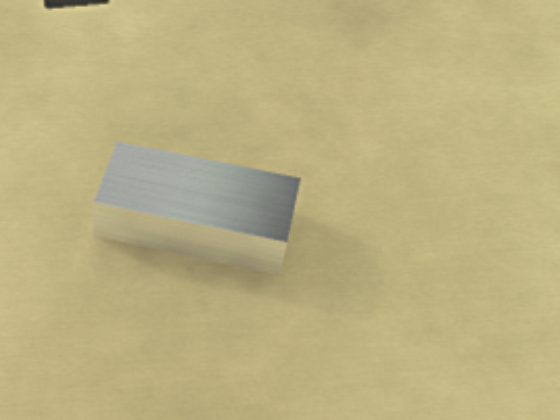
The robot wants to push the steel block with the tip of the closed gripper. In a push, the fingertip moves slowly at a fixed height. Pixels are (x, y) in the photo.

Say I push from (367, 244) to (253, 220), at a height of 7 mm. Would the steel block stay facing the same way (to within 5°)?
Yes
